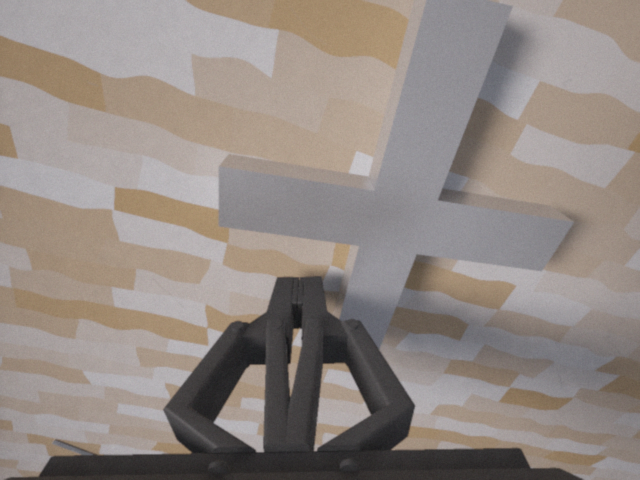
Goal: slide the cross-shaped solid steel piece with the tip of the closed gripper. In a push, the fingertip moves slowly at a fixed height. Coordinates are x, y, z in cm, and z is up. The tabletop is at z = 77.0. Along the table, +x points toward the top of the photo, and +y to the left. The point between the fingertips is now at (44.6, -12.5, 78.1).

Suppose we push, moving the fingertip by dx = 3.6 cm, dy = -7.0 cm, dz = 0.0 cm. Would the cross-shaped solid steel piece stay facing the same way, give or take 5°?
No

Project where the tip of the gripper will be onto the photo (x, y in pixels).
(455, 225)

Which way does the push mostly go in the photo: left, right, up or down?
right

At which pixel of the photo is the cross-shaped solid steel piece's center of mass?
(392, 215)

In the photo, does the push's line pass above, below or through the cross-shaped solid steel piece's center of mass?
Below it
